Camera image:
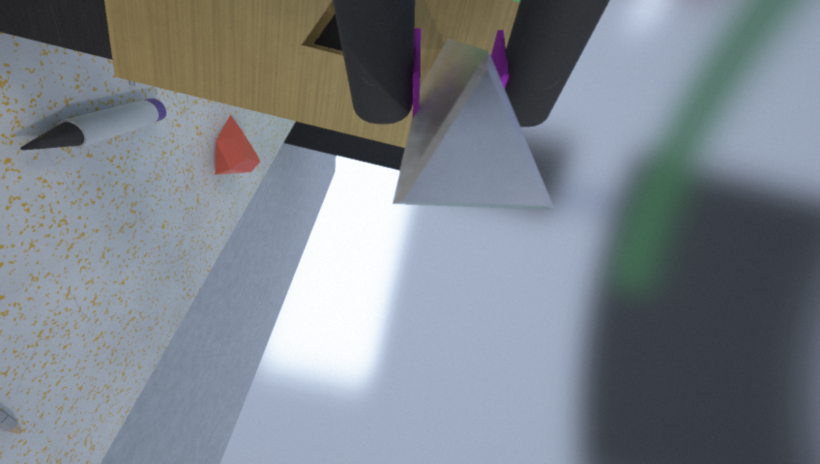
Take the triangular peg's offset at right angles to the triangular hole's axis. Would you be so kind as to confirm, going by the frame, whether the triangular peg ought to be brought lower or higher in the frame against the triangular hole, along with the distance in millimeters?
Higher, 11.3 mm

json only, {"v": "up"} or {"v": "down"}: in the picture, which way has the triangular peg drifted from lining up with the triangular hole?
{"v": "down"}

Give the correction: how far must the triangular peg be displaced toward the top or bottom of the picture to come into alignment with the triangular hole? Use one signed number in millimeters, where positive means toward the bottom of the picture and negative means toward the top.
-11.3 mm

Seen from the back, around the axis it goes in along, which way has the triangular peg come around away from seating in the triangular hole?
Counterclockwise

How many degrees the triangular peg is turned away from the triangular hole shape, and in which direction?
12° counterclockwise

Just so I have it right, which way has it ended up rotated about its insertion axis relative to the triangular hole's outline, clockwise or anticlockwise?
Anticlockwise

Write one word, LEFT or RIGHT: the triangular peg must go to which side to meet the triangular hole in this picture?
LEFT
